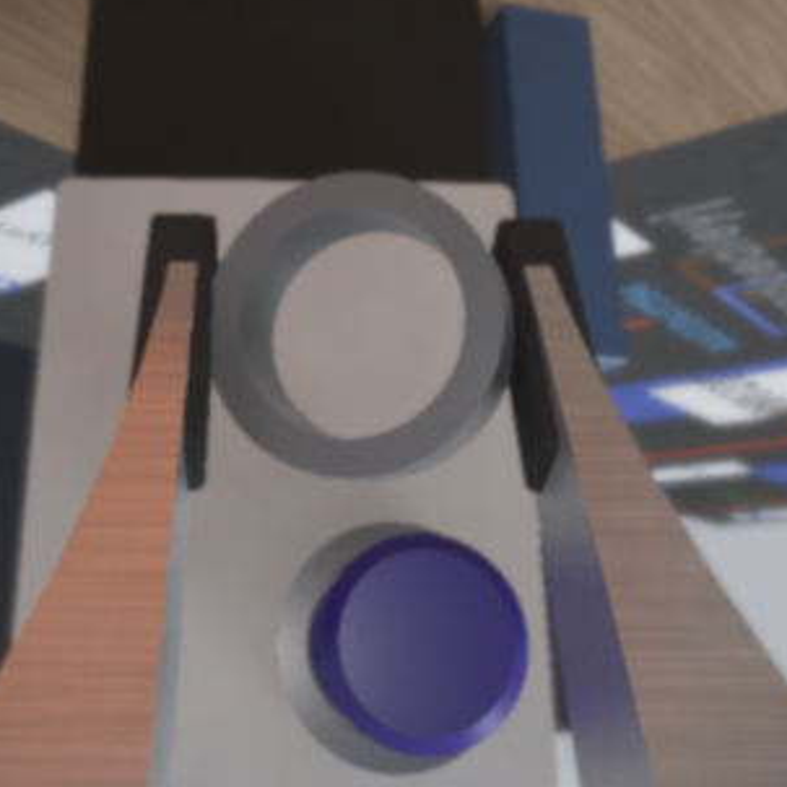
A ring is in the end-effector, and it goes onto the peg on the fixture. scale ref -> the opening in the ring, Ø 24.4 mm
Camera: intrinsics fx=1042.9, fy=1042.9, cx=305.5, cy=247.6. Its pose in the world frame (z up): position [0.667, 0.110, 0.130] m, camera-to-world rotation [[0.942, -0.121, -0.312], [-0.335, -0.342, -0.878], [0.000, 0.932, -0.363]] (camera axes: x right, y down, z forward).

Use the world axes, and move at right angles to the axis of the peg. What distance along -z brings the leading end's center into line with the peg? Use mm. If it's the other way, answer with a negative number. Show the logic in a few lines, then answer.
Move right ≈ 5.6 mm, along [0.93, -0.37, 0.00]
Move down in the image ≈ 32.6 mm, along [0.00, 0.00, 1.00]
z: 5.6 × 0.0 + 32.6 × 1.0 = 32.6 mm
Final answer: -32.6

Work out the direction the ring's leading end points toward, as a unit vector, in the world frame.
[-0.04, -0.99, -0.13]

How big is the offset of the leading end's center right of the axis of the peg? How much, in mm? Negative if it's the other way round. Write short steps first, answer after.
Leading end at (373, 336), peg at (427, 640)
Gap along the axis ≈ 5.7 mm
Pushed straight on, it lands at (369, 349)
Its miss has a component of 49.0 px left
Scale that way ≈ 8.75 px/mm
Offset = 49.0 / 8.75 = 5.6 mm
Final answer: -5.6

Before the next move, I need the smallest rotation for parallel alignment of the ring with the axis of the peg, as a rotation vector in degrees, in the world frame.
[-7, 3, -19]

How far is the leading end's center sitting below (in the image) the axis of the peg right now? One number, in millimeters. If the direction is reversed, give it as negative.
-32.6

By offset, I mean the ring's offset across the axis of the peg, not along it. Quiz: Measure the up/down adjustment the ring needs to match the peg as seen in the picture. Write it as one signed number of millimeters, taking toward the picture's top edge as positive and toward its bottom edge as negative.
-32.6 mm

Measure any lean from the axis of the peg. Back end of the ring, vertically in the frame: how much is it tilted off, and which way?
7°, down

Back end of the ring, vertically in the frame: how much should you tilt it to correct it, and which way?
7°, up

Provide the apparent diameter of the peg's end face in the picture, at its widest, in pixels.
189 px

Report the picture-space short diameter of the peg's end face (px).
174 px

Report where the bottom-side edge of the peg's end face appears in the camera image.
(431, 737)

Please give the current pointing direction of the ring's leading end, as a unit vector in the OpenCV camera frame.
[0.30, 0.22, 0.93]

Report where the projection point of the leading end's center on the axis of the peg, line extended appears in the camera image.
(435, 640)

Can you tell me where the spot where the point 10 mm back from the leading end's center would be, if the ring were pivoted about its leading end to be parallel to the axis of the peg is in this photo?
(382, 309)
